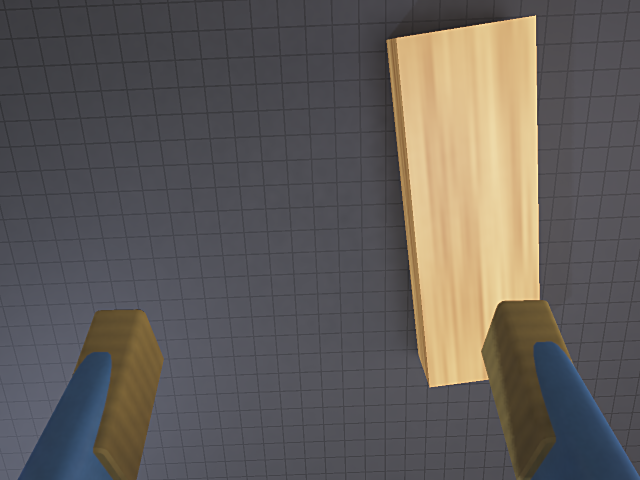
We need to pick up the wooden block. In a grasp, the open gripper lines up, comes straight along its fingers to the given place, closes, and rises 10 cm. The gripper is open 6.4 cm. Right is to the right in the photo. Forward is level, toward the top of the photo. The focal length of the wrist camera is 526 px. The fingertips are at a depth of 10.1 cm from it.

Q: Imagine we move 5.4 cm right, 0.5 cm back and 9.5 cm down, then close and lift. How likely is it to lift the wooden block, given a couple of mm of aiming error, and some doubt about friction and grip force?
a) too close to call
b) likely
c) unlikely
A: b

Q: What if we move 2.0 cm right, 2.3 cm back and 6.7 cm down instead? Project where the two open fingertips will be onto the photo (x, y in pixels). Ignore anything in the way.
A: (282, 294) and (477, 290)

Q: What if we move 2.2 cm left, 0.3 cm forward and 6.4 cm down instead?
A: (141, 220) and (350, 215)

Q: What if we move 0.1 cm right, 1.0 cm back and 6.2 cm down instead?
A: (220, 264) and (427, 259)
